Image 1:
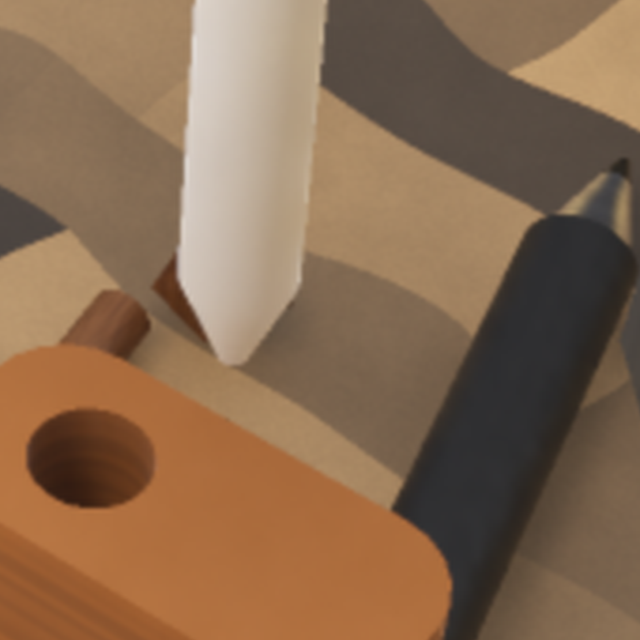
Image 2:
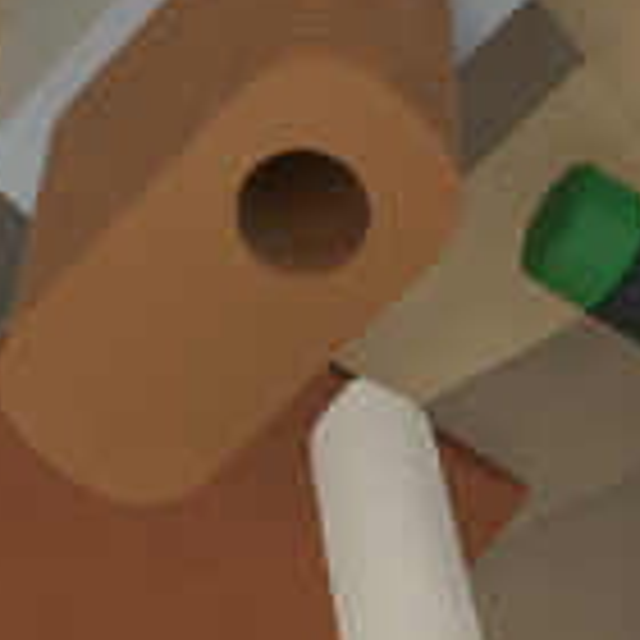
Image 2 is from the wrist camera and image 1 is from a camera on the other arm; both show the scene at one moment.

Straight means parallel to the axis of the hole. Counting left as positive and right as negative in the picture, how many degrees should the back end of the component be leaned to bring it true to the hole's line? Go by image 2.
6°
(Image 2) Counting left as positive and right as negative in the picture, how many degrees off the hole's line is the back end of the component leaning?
-6°
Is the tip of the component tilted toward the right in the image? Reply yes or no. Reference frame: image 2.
no
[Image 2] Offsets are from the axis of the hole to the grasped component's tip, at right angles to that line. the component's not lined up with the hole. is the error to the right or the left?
to the right
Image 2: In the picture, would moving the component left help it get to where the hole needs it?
Yes
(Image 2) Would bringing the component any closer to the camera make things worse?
No
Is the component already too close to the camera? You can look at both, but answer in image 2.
No
